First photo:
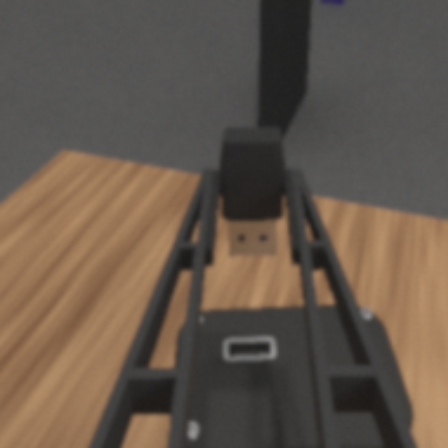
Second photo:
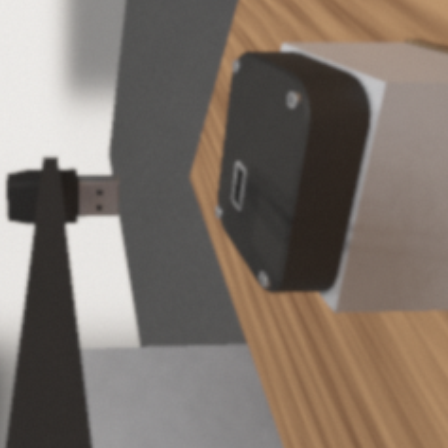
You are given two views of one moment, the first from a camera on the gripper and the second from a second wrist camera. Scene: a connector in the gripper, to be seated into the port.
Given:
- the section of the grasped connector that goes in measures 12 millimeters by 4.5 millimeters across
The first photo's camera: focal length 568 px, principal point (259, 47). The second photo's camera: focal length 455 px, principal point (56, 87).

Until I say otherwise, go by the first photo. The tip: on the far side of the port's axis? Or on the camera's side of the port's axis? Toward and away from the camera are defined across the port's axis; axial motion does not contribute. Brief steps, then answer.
The first photo: tip at (252, 250), port at (249, 348)
The second photo: tip at (117, 195), port at (238, 185)
Let g be the gap along the axis, d the offset away from the first photo's camera, and s the offset to the right in the first photo
s ≈ 0.3 mm
In the first photo it looks 21.9 mm out along the axis: 0.66 g + 0.75 d = 21.9
In the second photo it looks 34.1 mm out along the axis: 0.92 g + 0.33 d - 0.21 s = 34.1
Solving: g = 39.0 mm, d = -5.1 mm
=> camera's side
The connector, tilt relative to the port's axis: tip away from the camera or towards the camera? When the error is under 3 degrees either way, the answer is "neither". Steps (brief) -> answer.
Tip at (252, 250)
30 mm back along its center line: (252, 146)
If it were straight, that would be at (254, 147)
The difference has a component of 1.2 px away from the camera
At about 2.23 px/mm, that's 1.2 / 2.23 = 0.5 mm
Its back end leans asin(0.5 / 30) = 1° that way, so its tip points towards the camera
=> neither
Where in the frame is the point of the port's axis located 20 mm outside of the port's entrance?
(250, 294)
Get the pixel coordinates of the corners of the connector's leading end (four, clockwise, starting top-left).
(229, 245), (275, 244), (276, 256), (228, 257)
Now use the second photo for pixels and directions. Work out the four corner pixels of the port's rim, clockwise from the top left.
(237, 164), (244, 171), (239, 207), (233, 199)
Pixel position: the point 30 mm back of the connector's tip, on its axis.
(17, 196)
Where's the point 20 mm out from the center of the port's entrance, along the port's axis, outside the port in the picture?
(175, 186)
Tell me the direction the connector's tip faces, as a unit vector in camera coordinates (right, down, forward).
[1.00, -0.01, 0.01]
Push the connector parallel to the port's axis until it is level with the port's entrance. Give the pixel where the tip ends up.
(245, 193)
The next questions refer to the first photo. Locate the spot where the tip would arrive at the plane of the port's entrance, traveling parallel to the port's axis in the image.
(250, 363)
